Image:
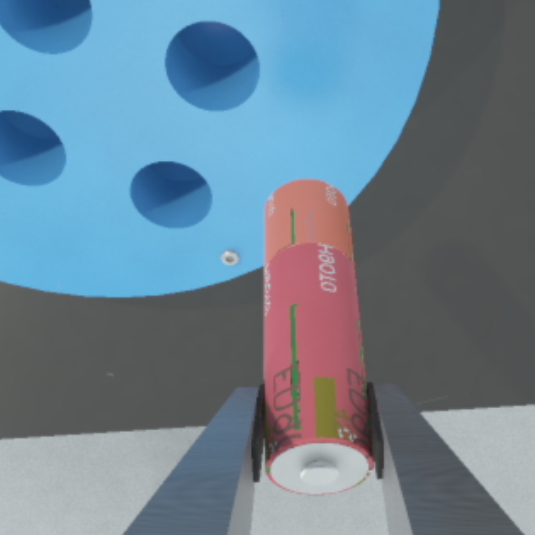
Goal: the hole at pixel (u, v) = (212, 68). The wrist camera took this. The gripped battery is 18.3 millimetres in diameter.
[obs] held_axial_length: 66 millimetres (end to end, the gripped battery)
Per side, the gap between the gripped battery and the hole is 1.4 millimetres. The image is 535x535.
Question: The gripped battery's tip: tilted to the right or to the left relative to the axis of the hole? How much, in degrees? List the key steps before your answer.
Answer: Tip at (306, 212)
50 mm back along its center line: (315, 397)
If it were straight, that would be at (309, 392)
The difference has a component of 7.5 px to the right
At about 5.6 px/mm, that's 7.5 / 5.6 = 1.3 mm
Its rear end leans asin(1.3 / 50) = 1° that way, so its tip points to the left
Final answer: left, 1°
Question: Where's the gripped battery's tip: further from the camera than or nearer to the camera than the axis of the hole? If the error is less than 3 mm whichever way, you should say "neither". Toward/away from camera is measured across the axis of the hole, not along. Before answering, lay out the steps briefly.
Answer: Tip at (306, 212), hole at (212, 68)
Gap along the axis ≈ 28.6 mm
Pushed straight in, it lands at (304, 136)
Its miss has a component of 60.6 px further from the camera
Scale that way ≈ 3.97 px/mm
Offset = 60.6 / 3.97 = 15.3 mm
Final answer: further
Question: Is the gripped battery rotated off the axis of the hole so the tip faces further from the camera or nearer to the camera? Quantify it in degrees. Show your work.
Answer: If it were straight, the gripped battery would be seen about 38° from end-on
It's seen about 40° from end-on
Its rear end leans 40 - 38 = 2° further from the camera, so its tip points nearer to the camera
Final answer: nearer, 2°
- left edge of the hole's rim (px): (165, 64)
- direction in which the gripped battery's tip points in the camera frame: [-0.04, -0.81, 0.59]
